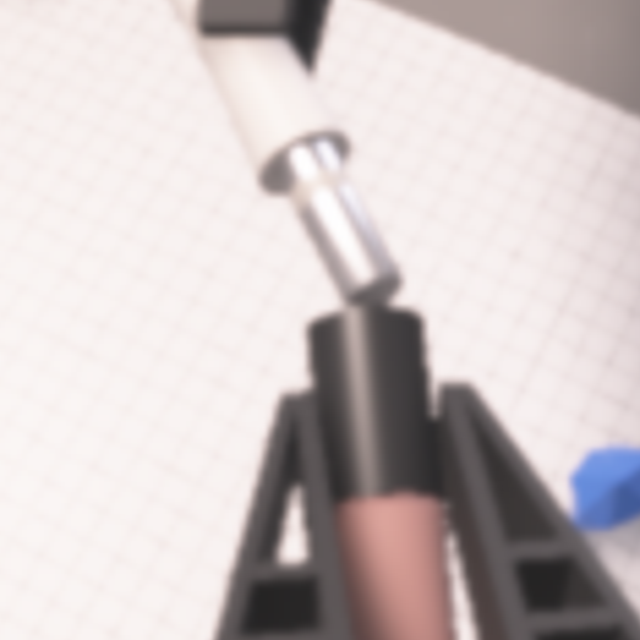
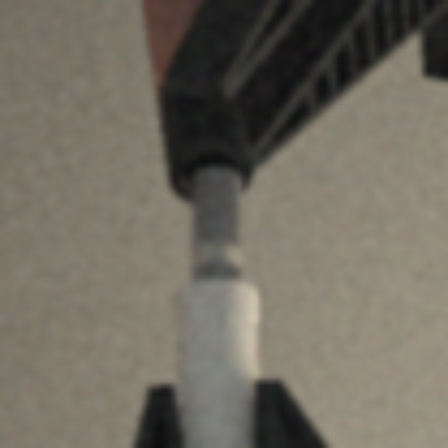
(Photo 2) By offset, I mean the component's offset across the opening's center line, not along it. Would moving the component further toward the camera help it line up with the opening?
No
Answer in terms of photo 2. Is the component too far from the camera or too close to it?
Too close to the camera, by 1.2 mm.
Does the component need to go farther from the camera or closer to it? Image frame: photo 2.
Farther from the camera, by 1.2 mm.
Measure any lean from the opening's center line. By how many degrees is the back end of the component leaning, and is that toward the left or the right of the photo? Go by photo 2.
9°, toward the left.
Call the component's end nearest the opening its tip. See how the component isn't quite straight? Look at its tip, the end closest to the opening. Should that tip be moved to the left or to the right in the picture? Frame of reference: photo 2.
Left
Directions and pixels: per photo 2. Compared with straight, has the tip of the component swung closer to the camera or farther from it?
closer
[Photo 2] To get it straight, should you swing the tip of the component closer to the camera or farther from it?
farther
